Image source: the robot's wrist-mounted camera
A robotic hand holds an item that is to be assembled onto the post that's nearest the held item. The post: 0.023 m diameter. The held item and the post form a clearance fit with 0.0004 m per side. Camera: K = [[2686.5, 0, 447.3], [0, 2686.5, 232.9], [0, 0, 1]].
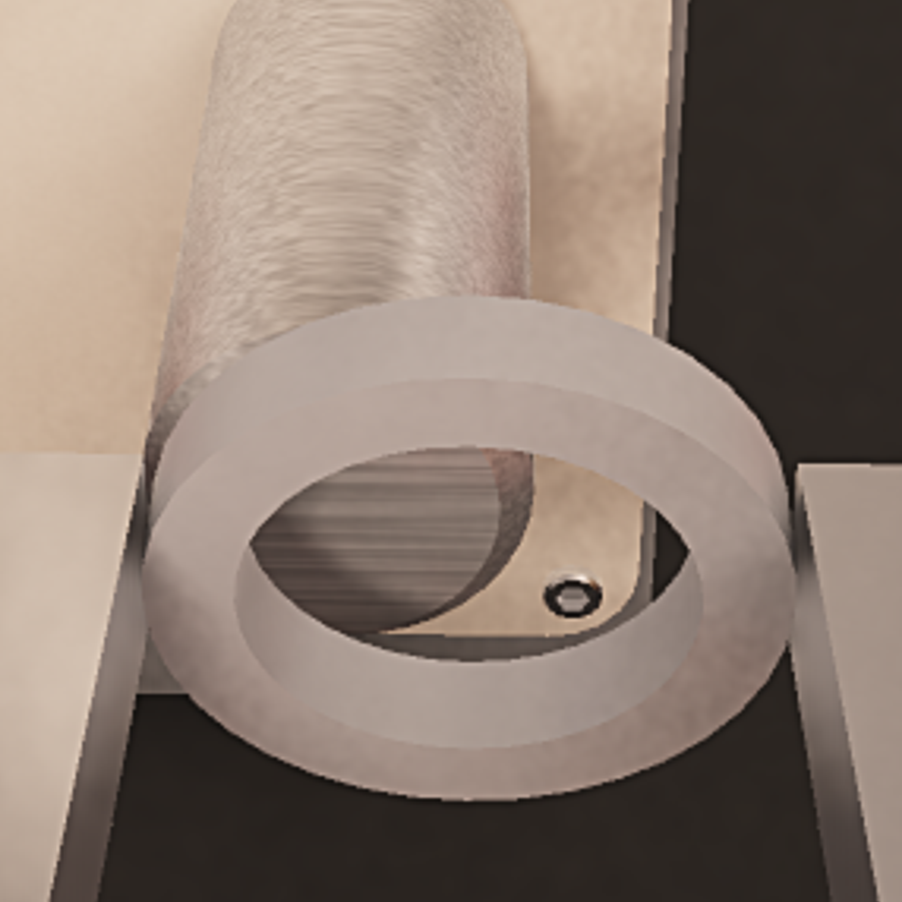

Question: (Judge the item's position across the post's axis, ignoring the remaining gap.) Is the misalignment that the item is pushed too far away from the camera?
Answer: No
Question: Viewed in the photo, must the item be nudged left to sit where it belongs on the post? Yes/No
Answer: Yes
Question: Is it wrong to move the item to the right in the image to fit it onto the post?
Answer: Yes
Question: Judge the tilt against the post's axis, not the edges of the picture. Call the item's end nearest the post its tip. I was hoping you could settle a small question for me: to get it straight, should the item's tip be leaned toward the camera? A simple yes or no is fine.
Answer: No
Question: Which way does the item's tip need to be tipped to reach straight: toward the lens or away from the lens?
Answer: Away from the lens, by 9°.
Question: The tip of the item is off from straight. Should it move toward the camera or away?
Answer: away
